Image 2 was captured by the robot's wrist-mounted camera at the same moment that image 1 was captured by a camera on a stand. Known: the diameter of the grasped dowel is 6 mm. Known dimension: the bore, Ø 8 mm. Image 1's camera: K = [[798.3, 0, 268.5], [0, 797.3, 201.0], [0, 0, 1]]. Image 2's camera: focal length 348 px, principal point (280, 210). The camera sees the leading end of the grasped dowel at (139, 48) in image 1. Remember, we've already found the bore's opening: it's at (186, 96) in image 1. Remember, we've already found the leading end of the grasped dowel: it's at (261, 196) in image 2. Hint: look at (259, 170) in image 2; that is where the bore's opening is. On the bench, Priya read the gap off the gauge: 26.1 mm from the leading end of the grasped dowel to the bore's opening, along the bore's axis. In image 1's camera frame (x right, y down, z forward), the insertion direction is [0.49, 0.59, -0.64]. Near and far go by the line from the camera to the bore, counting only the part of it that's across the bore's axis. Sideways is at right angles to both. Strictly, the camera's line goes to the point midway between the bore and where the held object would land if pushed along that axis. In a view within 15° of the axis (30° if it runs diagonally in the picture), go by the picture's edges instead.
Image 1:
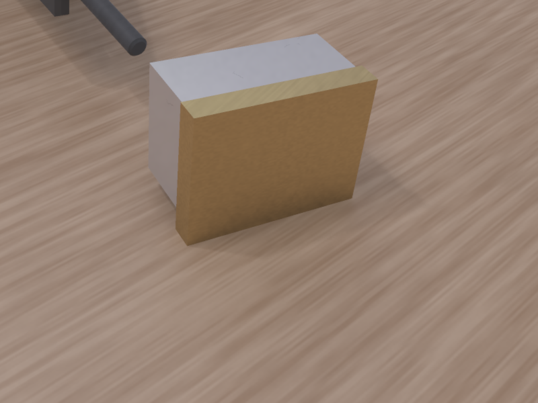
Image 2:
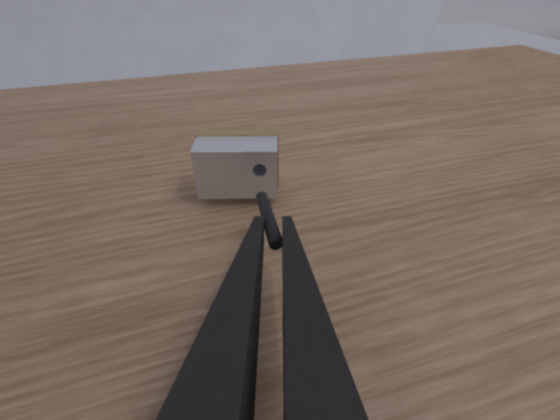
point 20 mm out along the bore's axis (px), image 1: (154, 59)
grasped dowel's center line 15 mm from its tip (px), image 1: (110, 17)
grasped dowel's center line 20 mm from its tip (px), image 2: (267, 214)
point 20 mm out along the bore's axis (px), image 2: (258, 190)
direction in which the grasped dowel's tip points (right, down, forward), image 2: [-0.18, -0.45, 0.87]
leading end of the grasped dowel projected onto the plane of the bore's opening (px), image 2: (263, 169)
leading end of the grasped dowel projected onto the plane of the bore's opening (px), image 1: (179, 96)

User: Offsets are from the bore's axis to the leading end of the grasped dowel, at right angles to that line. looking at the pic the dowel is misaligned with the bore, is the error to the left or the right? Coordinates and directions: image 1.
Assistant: to the left

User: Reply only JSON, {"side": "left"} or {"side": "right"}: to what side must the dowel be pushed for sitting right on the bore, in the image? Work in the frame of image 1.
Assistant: {"side": "right"}

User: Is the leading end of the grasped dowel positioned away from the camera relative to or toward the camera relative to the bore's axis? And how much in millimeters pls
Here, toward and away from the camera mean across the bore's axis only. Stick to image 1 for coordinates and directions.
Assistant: 1 mm toward

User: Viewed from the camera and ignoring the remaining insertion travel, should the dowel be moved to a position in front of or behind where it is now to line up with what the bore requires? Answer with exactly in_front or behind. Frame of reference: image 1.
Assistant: behind

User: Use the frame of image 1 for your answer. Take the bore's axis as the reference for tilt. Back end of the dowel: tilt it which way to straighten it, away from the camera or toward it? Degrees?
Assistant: Away from the camera, 14°

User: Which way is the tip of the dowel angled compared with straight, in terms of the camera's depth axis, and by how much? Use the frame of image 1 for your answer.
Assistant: Away from the camera, 14°

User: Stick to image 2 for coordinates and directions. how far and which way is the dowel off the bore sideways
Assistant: 2 mm right

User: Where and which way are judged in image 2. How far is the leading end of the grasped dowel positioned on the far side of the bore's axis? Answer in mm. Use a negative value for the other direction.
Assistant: -1

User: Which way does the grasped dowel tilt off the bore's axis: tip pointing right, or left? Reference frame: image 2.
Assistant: left

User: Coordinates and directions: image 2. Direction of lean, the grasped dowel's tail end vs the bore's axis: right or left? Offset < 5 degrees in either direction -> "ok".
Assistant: right
